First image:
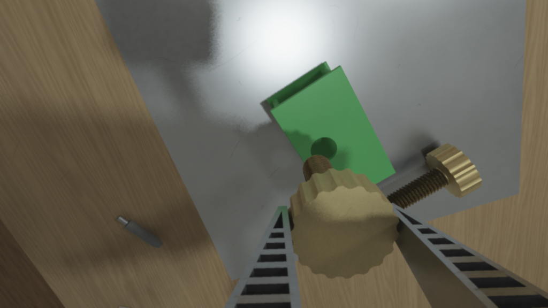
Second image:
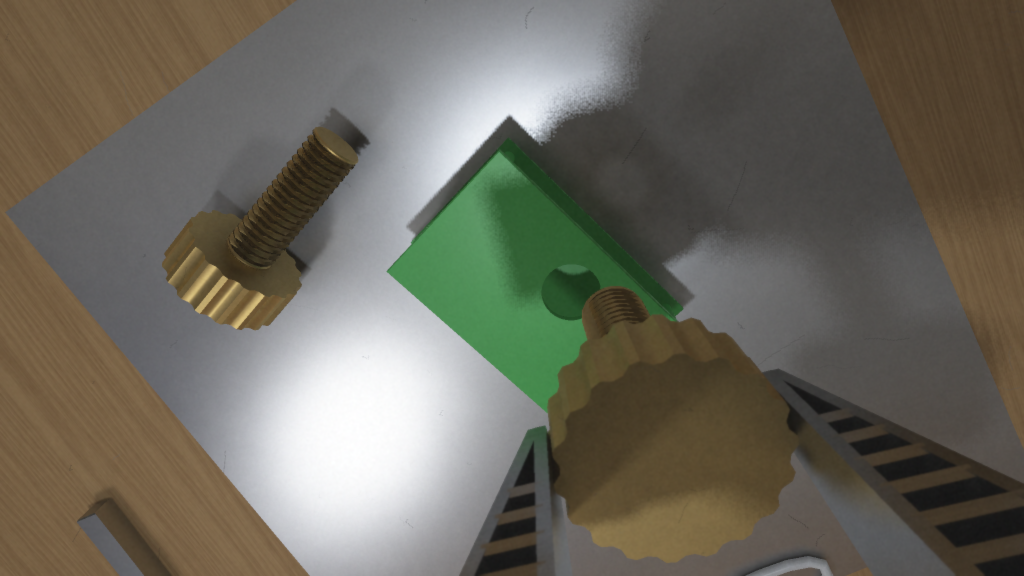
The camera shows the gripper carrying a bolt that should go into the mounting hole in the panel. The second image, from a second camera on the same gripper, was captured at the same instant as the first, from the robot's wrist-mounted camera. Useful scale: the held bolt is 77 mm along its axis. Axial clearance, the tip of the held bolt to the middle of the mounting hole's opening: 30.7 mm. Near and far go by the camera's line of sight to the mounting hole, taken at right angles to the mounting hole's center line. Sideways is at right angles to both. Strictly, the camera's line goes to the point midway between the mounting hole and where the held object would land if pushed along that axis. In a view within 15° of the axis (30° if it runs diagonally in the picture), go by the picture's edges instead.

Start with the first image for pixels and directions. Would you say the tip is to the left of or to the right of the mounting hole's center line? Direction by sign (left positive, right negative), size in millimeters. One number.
11.2

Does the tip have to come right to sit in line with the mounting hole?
Yes

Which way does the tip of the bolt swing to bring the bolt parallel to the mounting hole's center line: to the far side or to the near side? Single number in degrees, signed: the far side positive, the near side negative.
-4

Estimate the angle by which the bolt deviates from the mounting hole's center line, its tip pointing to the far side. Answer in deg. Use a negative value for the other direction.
4

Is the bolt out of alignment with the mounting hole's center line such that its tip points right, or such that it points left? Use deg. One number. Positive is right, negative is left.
2

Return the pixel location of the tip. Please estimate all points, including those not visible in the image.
(316, 167)

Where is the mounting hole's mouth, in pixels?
(323, 149)

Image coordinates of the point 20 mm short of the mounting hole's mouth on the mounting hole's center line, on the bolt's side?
(330, 159)

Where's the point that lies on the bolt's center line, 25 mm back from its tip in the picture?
(323, 183)

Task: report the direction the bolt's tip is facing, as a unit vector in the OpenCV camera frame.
[-0.02, -0.33, 0.94]

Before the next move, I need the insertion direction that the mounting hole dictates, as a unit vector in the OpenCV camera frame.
[-0.08, -0.37, 0.93]

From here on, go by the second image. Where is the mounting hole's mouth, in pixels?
(571, 292)

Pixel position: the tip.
(613, 314)

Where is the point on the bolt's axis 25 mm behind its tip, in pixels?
(627, 349)

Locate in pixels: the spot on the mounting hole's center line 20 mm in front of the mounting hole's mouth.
(572, 313)

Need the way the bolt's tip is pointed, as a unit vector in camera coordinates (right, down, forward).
[-0.02, -0.33, 0.94]

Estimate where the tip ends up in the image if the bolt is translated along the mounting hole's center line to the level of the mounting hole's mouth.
(605, 282)

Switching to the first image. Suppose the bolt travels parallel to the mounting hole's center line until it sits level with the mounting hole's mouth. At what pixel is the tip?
(307, 151)

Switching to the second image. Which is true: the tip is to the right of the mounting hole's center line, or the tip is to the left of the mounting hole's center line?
Right

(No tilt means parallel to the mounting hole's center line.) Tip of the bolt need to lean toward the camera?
No

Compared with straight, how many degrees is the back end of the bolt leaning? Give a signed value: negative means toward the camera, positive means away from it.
+2°
